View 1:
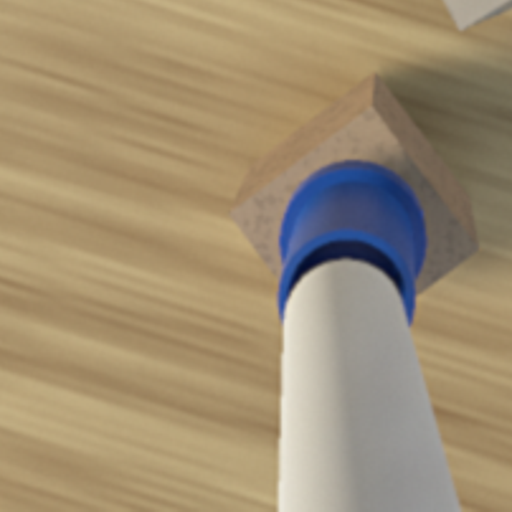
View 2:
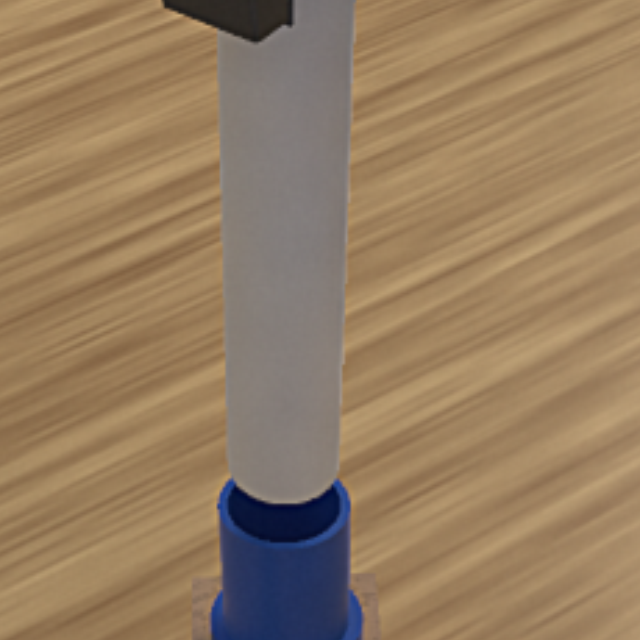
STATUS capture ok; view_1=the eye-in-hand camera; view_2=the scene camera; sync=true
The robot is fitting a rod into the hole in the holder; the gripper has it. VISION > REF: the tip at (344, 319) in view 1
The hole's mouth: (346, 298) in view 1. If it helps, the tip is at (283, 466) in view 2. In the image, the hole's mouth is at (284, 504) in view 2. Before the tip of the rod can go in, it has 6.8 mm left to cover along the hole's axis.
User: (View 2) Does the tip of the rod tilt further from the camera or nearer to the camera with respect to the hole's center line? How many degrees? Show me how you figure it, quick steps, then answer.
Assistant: Tip at (283, 466)
50 mm back along its center line: (284, 178)
If it were straight, that would be at (276, 147)
The difference has a component of 28.1 px nearer to the camera
At about 4.73 px/mm, that's 28.1 / 4.73 = 5.9 mm
Its back end leans asin(5.9 / 50) = 7° that way, so its tip points further from the camera
So: Further, 7 degrees
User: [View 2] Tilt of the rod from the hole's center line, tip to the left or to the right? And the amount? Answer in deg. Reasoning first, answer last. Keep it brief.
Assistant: Tip at (283, 466)
50 mm back along its center line: (284, 178)
If it were straight, that would be at (276, 147)
The difference has a component of 7.6 px to the right
At about 8.24 px/mm, that's 7.6 / 8.24 = 0.9 mm
Its back end leans asin(0.9 / 50) = 1° that way, so its tip points to the left
So: Left, 1 degree
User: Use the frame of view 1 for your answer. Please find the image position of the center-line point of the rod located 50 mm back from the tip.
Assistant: (367, 505)
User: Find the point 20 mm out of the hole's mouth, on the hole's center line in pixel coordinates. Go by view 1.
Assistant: (339, 365)
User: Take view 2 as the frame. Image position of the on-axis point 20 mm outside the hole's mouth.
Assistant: (281, 390)
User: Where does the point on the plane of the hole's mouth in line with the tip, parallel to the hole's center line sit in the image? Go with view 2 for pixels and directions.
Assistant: (284, 504)
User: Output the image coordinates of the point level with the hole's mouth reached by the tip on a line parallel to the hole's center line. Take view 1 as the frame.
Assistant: (346, 298)
